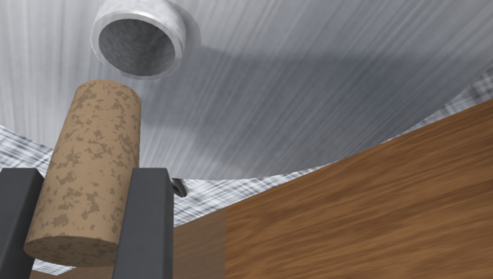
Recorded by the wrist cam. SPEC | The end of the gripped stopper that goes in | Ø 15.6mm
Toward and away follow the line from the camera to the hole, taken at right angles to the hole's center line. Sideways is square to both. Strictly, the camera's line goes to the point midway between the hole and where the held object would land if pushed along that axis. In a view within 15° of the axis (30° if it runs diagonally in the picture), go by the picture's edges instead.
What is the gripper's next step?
Swing the gripped stopper's back end 2.8 degrees to the left, pivoting on its leading end. Move the gripped stopper 3 mm to the right and 5 mm toward the viewer. Then guide it straight in.
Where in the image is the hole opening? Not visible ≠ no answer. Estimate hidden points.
(137, 49)
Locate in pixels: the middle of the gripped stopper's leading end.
(108, 100)
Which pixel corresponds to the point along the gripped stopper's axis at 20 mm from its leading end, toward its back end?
(92, 187)
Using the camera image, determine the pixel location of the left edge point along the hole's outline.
(98, 38)
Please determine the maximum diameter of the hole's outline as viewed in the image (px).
79
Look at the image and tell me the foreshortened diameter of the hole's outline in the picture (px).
54
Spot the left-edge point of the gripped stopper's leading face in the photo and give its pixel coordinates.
(75, 93)
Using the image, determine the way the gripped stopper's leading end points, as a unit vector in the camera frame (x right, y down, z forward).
[-0.03, -0.84, 0.54]
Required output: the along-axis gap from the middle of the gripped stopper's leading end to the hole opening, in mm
12
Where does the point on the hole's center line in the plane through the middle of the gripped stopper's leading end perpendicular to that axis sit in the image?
(128, 88)
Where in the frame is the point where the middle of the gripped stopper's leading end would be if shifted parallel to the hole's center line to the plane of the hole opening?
(119, 61)
